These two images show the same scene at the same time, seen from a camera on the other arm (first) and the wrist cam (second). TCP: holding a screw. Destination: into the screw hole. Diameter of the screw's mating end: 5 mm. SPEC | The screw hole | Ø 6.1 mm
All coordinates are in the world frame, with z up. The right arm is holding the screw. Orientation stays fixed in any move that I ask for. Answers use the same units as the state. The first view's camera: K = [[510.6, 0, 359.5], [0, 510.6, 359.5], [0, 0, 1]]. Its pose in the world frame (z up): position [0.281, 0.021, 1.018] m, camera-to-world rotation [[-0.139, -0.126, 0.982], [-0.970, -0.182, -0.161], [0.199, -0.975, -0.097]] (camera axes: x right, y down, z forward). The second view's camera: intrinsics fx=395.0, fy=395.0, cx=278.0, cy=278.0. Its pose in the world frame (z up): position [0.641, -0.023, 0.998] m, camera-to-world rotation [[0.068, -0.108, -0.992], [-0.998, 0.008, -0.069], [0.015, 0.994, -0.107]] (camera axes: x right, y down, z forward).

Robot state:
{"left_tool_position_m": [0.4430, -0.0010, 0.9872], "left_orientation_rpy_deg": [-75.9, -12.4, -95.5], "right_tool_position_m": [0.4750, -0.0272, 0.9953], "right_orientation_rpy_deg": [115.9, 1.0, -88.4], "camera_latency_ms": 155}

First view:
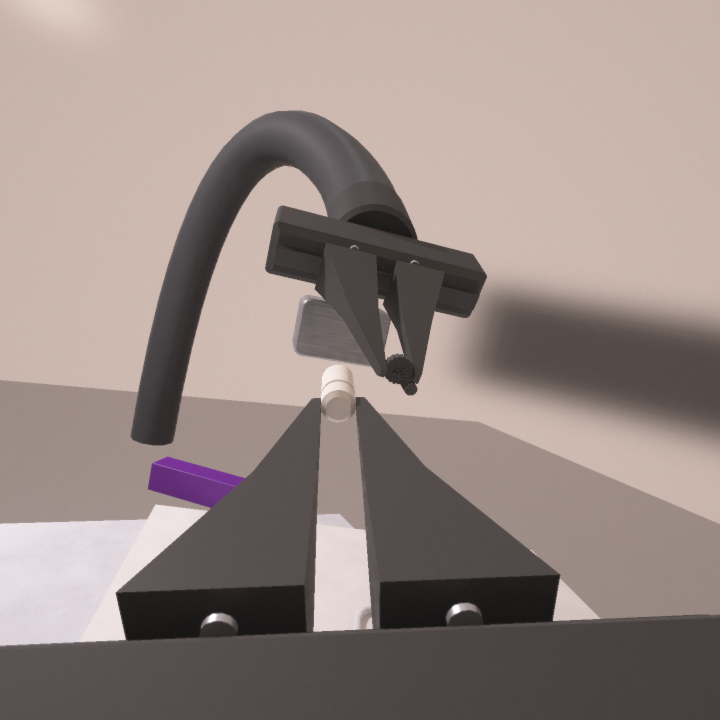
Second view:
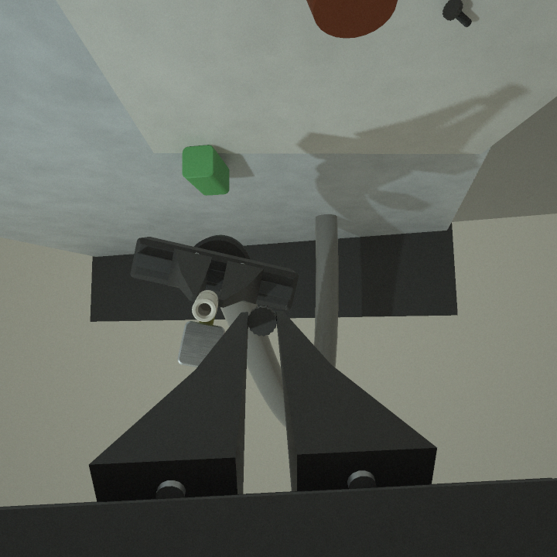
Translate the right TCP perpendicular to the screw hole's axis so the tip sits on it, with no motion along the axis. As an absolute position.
[0.4761, 0.0002, 0.9954]
